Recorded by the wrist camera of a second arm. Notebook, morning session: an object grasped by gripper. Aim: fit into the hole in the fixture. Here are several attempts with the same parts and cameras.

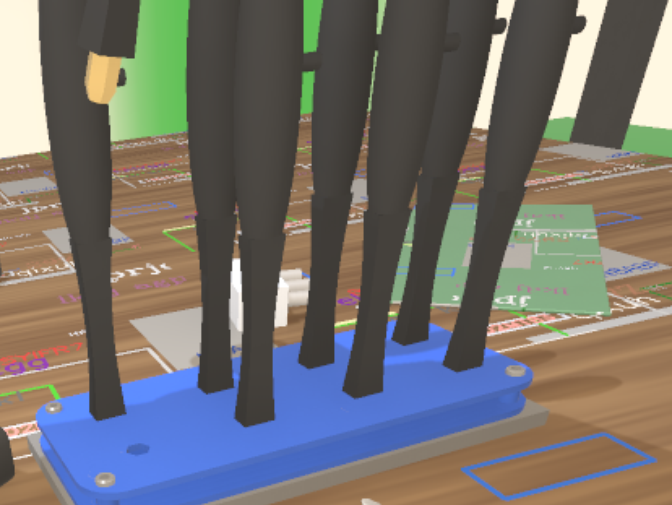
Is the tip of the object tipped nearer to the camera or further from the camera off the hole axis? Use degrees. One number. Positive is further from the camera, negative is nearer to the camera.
7
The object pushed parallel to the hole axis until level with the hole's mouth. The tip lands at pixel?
(127, 450)

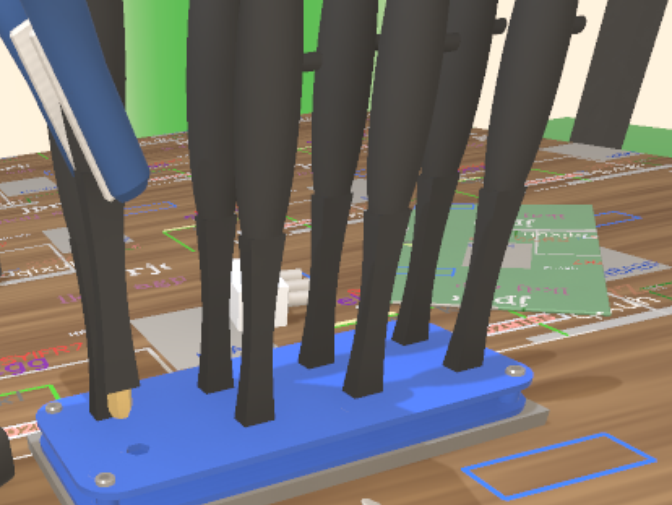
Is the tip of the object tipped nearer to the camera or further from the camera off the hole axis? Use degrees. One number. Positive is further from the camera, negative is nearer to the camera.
0
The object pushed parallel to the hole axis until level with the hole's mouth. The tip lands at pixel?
(124, 452)

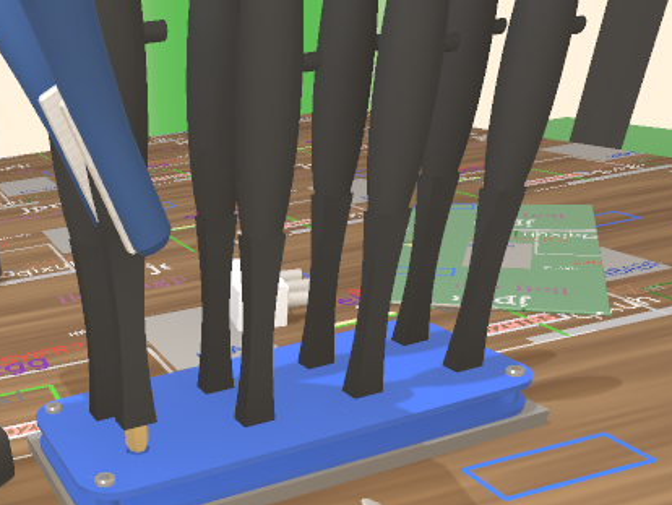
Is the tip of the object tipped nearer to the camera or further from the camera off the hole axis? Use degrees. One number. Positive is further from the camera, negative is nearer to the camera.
0
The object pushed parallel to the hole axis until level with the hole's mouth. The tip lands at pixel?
(138, 449)

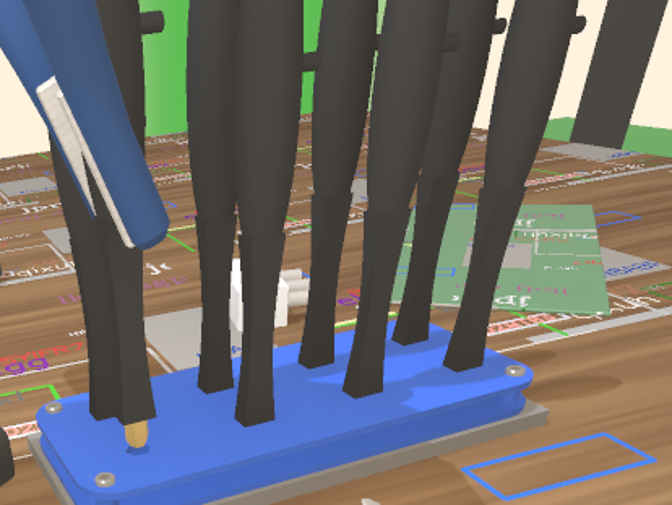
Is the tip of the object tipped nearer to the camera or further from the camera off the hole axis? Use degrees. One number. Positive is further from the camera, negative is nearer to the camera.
0
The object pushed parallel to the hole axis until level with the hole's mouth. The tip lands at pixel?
(138, 449)

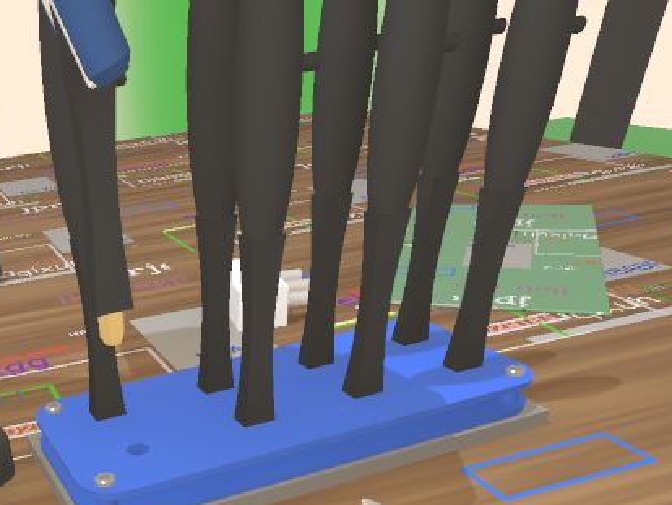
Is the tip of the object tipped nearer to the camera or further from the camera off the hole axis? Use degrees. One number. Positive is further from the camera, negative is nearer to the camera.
0
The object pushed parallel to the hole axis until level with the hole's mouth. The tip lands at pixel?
(123, 453)

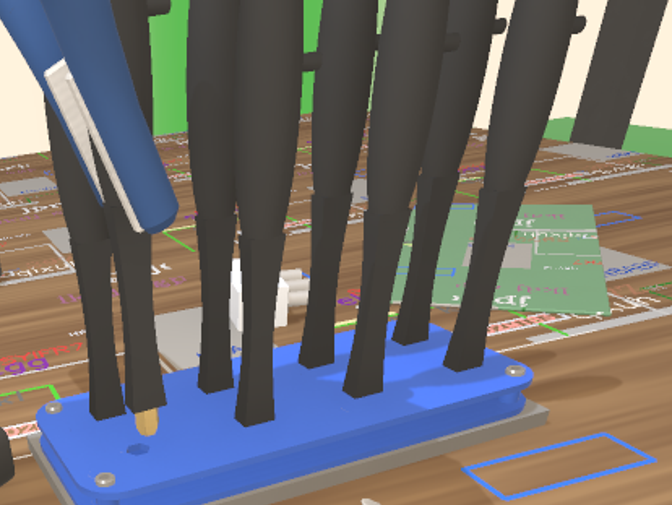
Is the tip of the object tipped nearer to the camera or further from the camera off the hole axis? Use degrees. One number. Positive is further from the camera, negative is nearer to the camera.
0
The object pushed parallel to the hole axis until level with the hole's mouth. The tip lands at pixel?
(149, 446)

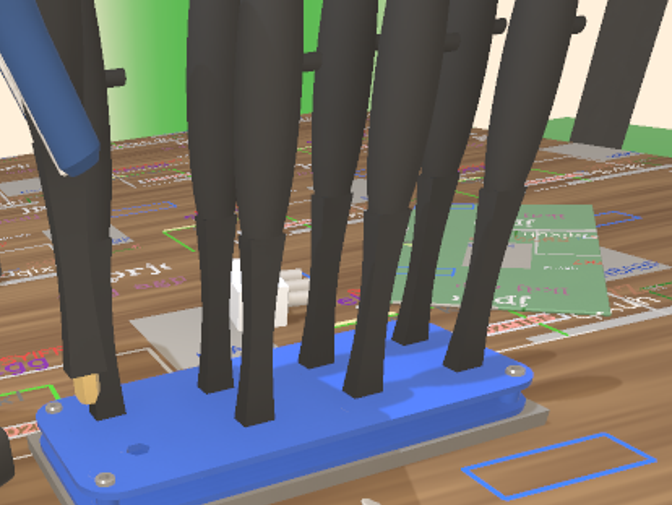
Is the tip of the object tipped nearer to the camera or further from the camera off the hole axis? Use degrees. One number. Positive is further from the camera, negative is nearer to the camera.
0
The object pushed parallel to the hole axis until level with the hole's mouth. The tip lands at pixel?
(95, 459)

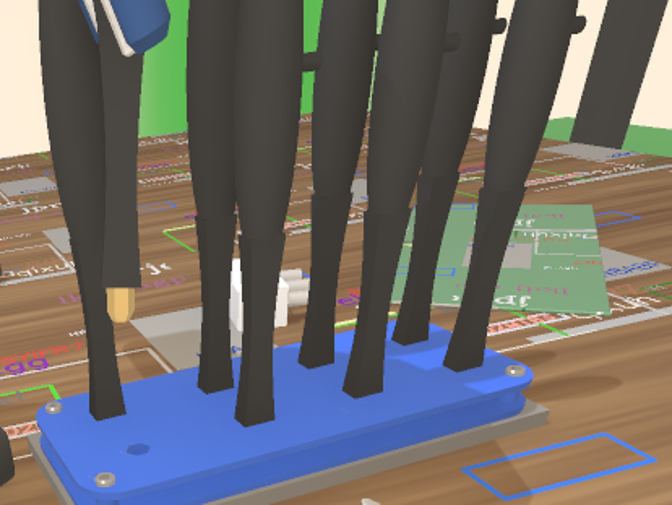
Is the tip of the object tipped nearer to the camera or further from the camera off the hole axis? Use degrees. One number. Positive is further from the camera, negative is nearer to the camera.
-2
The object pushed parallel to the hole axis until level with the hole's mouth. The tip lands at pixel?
(131, 448)
